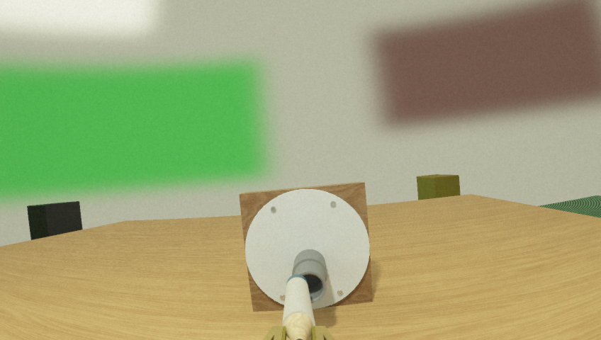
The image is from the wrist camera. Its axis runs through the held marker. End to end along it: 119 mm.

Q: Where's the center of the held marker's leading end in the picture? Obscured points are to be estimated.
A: (297, 284)
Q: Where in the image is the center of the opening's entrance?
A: (309, 287)
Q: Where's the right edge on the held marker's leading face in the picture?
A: (305, 284)
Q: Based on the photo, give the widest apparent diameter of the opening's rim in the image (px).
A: 27 px
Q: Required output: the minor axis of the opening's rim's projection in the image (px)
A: 25 px
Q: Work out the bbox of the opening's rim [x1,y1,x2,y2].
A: [295, 274, 323, 300]
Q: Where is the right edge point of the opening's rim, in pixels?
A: (323, 288)
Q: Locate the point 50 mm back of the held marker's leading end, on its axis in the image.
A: (297, 302)
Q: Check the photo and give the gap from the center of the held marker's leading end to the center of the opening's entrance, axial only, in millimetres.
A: 5.8 mm
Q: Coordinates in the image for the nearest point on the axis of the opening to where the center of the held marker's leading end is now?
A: (309, 290)
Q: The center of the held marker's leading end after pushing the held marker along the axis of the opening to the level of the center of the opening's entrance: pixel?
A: (297, 281)
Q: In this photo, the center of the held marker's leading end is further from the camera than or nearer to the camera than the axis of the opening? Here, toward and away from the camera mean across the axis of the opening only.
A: Nearer
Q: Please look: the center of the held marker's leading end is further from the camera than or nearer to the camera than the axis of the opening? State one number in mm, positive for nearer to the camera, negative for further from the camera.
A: 4.3
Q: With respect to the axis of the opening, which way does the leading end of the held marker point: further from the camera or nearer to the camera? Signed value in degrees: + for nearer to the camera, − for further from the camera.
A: -7
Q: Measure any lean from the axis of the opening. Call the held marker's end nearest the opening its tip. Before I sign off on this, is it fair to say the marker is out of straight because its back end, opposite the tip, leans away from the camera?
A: No
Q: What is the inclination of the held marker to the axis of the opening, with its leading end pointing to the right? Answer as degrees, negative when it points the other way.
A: -2
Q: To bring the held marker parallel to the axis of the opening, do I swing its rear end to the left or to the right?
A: Left
